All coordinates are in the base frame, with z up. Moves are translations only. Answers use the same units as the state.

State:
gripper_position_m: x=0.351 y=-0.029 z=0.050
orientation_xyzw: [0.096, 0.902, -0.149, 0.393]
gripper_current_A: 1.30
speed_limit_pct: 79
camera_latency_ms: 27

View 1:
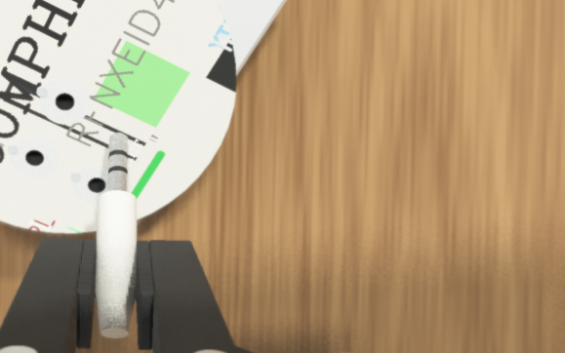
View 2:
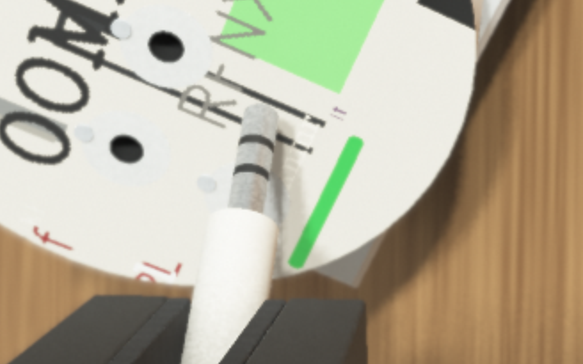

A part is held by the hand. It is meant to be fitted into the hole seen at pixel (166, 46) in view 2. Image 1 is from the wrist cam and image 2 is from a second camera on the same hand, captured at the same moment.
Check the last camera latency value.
27 ms
